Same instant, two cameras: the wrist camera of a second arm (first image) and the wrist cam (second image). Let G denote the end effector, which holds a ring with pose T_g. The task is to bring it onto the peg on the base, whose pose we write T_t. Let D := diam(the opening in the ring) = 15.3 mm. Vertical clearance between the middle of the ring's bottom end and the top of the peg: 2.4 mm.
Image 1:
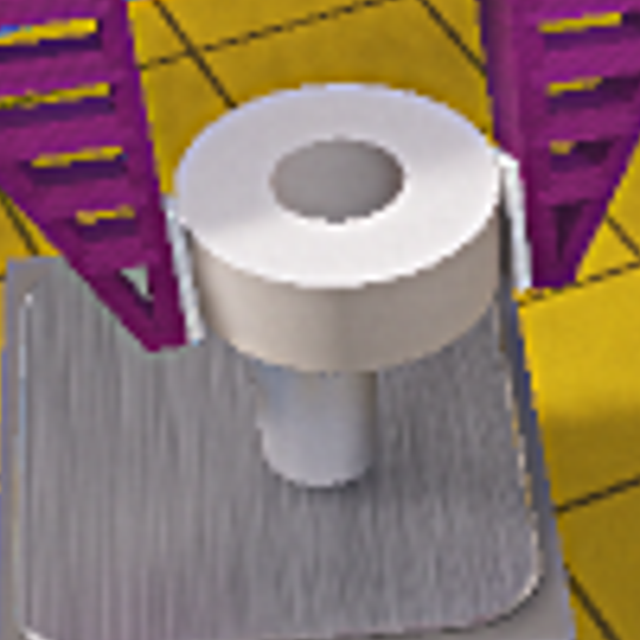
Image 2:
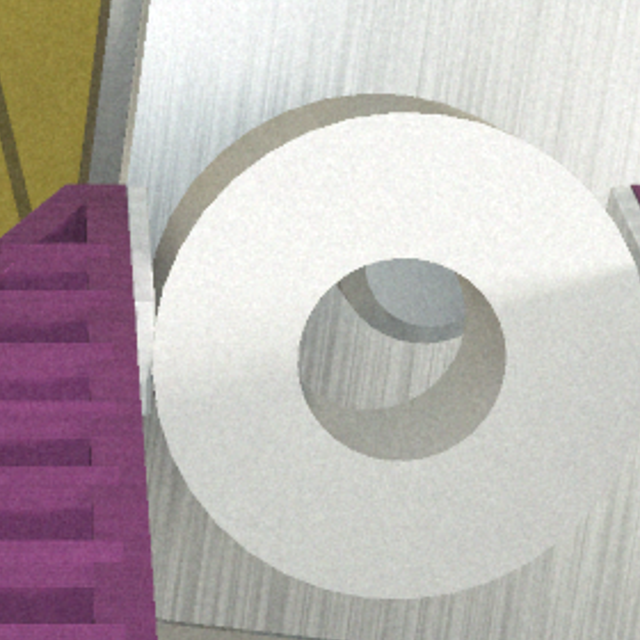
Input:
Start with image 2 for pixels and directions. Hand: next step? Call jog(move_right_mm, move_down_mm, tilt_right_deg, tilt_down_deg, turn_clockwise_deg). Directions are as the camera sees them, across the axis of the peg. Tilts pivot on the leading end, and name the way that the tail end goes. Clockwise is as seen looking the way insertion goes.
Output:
jog(5.3, -4.0, 0, 0, 0)
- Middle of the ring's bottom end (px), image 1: [345, 270]
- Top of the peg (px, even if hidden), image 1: [309, 315]
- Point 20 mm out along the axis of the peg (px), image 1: [293, 169]
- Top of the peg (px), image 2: [431, 261]
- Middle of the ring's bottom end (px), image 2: [370, 317]
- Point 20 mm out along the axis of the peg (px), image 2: [494, 324]
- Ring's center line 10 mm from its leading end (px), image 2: [395, 351]
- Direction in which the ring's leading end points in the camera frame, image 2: [0.00, -0.12, 0.99]
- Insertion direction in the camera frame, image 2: [0.00, -0.12, 0.99]
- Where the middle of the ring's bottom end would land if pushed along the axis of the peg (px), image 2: [365, 310]
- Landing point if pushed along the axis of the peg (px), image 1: [347, 286]
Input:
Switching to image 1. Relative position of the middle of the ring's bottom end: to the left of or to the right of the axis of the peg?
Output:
Right
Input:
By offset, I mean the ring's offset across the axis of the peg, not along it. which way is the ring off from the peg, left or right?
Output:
right
